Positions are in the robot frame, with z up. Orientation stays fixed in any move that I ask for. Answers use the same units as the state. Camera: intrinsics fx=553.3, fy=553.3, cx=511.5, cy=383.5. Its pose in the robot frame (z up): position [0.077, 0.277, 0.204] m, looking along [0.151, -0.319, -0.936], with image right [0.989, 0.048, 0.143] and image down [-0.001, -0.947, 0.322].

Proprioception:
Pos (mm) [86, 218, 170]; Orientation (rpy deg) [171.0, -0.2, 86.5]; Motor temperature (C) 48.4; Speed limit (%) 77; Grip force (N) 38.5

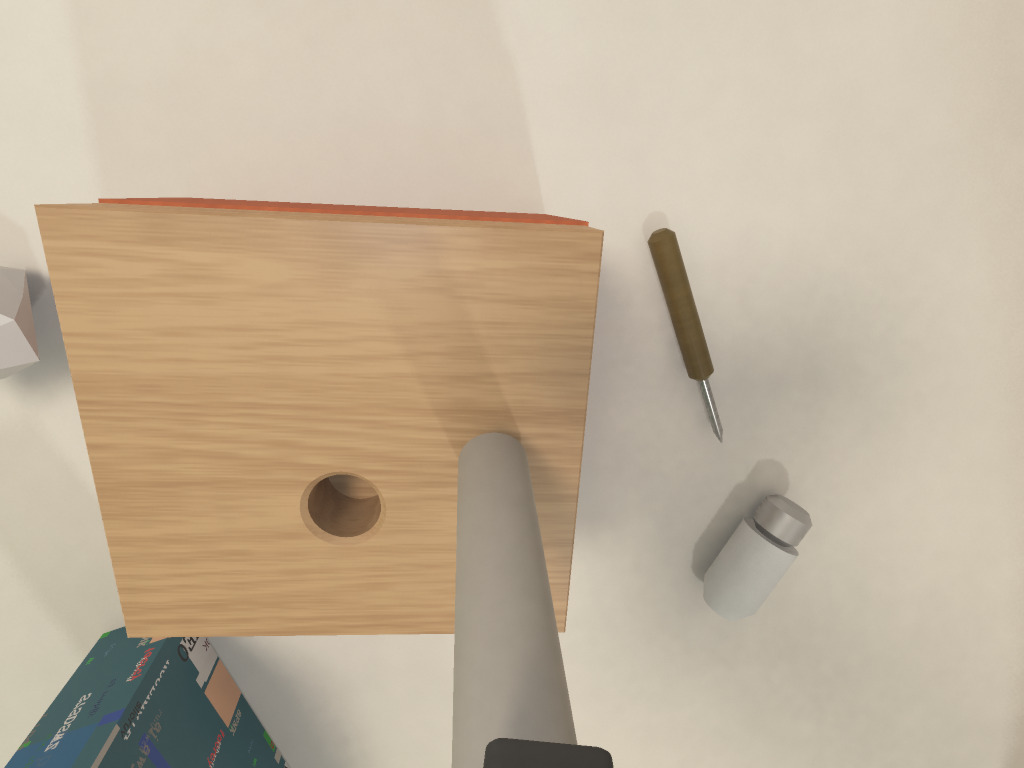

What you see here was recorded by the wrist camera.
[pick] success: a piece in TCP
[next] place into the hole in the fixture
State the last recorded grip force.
38.5 N
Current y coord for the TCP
218 mm
